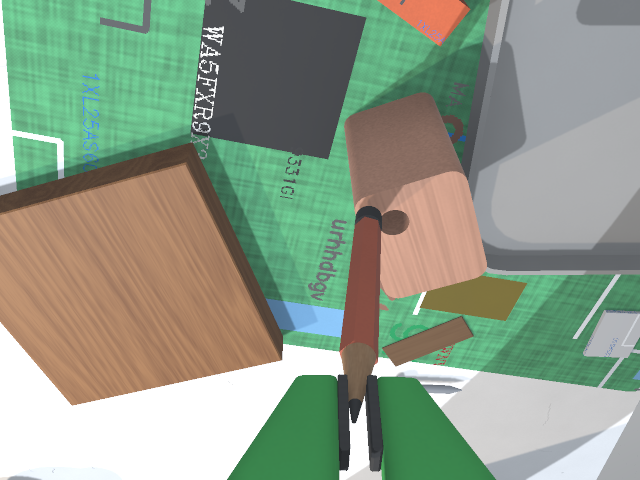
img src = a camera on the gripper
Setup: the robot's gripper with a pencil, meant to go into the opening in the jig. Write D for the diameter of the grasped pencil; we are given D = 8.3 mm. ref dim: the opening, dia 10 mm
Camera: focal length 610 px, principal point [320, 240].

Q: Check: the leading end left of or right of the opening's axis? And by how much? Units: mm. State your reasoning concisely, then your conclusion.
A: Leading end at [368, 216], opening at [393, 222]
Gap along the axis ≈ 2.8 mm
Pushed straight in, it lands at [368, 211]
Its miss has a component of 23.5 px left
Scale that way ≈ 3.15 px/mm
Offset = 23.5 / 3.15 = 7.5 mm
So: left, 7.5 mm

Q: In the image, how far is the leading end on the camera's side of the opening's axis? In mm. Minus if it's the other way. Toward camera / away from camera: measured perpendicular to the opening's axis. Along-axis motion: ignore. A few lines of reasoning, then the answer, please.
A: Leading end at [368, 216], opening at [393, 222]
Gap along the axis ≈ 2.8 mm
Pushed straight in, it lands at [368, 211]
Its miss has a component of 15.5 px towards the camera
Scale that way ≈ 2.54 px/mm
Offset = 15.5 / 2.54 = 6.1 mm
So: 6.1

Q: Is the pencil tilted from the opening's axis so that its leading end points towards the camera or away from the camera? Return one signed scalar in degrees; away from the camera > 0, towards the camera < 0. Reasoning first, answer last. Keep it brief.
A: If it were straight, the pencil would be seen about 36° from end-on
It's seen about 23° from end-on
Its tail end leans 36 - 23 = 13° towards the camera, so its leading end points away from the camera
So: 13

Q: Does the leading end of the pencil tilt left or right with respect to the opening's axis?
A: right
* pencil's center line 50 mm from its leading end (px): [362, 297]
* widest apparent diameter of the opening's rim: 31 px
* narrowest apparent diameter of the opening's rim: 25 px
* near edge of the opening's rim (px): [391, 210]
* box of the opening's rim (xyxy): [378, 210, 409, 235]
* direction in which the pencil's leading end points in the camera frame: [0.10, -0.42, 0.90]
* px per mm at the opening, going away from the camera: 2.5
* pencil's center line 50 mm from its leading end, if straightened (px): [386, 332]
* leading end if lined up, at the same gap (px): [395, 227]
